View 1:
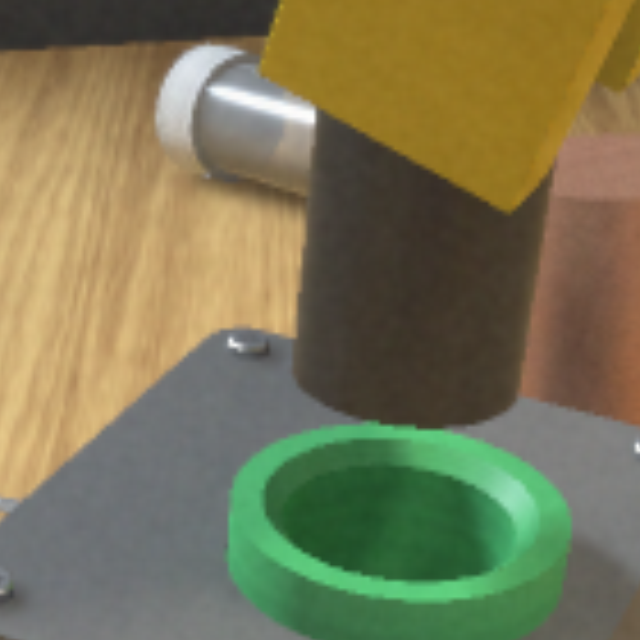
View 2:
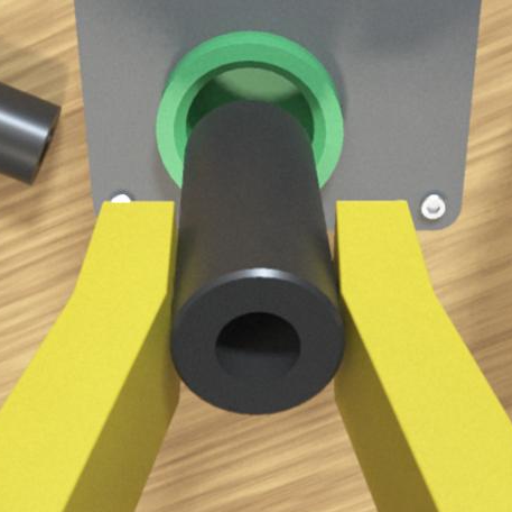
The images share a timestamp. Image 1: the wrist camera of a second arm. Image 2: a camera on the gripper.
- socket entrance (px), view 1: (400, 506)
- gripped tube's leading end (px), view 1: (405, 376)
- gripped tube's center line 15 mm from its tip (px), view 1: (424, 222)
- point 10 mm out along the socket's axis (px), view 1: (411, 413)
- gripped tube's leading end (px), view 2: (249, 161)
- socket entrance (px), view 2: (250, 134)
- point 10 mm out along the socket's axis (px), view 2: (248, 157)
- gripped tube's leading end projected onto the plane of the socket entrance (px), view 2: (250, 128)
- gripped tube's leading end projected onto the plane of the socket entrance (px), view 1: (391, 502)

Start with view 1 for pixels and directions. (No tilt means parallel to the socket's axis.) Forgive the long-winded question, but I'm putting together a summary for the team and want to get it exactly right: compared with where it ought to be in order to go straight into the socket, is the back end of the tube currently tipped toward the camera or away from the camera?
Away

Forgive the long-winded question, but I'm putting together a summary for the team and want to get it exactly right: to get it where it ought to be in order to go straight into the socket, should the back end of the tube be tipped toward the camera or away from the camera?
Toward

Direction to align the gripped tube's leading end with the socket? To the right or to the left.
right

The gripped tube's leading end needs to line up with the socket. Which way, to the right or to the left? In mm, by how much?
right, 1 mm

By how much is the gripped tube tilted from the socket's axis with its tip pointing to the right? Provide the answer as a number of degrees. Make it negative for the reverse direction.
-1
